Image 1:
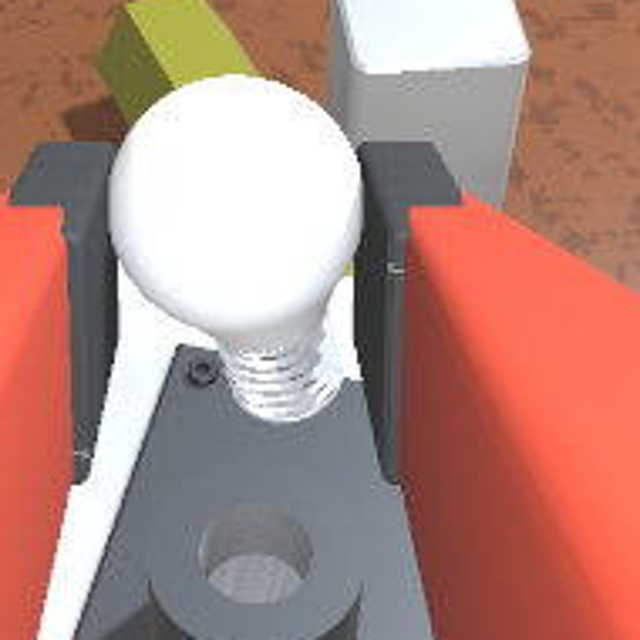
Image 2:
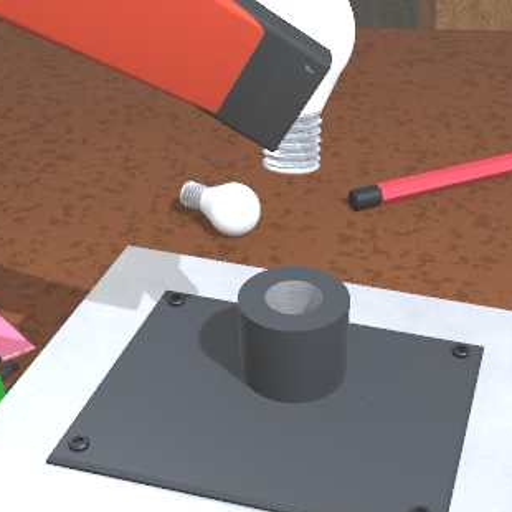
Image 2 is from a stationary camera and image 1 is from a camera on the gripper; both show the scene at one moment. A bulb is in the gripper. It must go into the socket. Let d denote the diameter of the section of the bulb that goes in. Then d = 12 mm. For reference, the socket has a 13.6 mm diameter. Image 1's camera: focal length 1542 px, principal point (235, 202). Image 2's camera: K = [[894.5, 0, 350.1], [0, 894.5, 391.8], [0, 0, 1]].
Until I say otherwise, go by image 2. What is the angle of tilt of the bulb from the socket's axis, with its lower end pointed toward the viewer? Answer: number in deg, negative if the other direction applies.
12

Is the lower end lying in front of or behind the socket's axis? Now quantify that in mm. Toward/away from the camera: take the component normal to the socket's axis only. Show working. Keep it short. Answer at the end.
Image 2: lower end at (291, 166), socket at (293, 297)
Image 1: lower end at (288, 378), socket at (255, 552)
Let g be the gap along the axis, d the offset away from image 2's camera, and s the offset to the right in image 2
s ≈ -0.3 mm
In image 2 it looks 26.6 mm out along the axis: 0.81 g + 0.58 d = 26.6
In image 1 it looks 3.0 mm across the axis (right is positive): -1.0 d - 0.07 s = 3.0
Solving: g = 35.0 mm, d = -3.0 mm
=> 3.0 mm in front

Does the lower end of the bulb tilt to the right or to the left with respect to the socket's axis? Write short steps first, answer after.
Lower end at (291, 166)
20 mm back along its center line: (293, 64)
If it were straight, that would be at (290, 70)
The difference has a component of 2.8 px to the right
At about 5.2 px/mm, that's 2.8 / 5.2 = 0.5 mm
Its back end leans asin(0.5 / 20) = 1° that way, so its lower end points to the left
=> left

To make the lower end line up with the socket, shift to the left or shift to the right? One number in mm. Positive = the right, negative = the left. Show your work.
Lower end at (291, 166), socket at (293, 297)
Gap along the axis ≈ 34.8 mm
Pushed straight in, it lands at (292, 304)
Its miss has a component of 1.4 px to the left
Scale that way ≈ 4.31 px/mm
Offset = 1.4 / 4.31 = 0.3 mm
=> 0.3

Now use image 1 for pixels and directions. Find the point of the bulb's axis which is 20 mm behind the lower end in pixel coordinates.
(249, 250)

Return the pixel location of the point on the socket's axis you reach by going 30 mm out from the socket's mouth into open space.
(258, 404)

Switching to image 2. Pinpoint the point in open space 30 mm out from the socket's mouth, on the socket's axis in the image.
(293, 181)

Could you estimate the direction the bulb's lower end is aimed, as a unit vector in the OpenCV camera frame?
[-0.05, 0.87, 0.49]

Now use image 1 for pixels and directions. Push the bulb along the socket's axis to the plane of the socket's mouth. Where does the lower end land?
(281, 553)

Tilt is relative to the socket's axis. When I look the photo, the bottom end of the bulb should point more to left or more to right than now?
left

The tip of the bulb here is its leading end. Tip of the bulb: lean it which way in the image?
Left
